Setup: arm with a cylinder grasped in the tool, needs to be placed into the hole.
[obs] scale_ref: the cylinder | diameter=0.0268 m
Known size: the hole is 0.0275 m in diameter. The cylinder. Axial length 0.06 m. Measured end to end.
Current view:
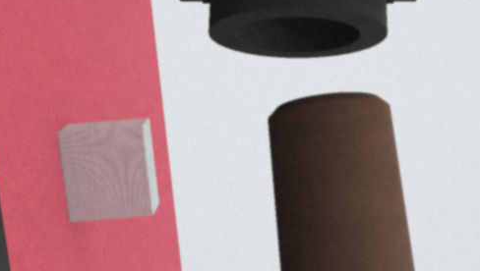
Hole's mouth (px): (298, 36)
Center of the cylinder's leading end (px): (327, 104)
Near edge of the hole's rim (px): (296, 17)
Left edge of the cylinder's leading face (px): (275, 110)
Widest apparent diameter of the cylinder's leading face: 104 px
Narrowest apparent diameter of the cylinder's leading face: 22 px
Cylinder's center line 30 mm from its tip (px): (344, 248)
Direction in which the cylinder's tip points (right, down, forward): [-0.10, -0.94, 0.32]
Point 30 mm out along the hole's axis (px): (298, 175)
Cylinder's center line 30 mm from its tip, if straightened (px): (329, 249)
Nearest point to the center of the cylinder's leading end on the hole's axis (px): (298, 102)
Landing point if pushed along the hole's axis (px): (326, 40)
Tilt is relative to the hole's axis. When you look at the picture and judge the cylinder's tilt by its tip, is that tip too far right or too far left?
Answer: The tip is too far left.
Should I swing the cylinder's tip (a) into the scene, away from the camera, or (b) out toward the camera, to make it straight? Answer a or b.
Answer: b
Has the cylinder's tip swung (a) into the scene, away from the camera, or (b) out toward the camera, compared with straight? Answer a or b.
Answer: a
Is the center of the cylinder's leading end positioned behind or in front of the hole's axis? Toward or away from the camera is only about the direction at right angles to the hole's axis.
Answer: Behind
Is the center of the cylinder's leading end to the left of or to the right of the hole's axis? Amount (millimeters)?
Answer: Right, 6.4 mm
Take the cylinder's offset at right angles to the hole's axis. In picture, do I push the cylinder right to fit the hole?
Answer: No
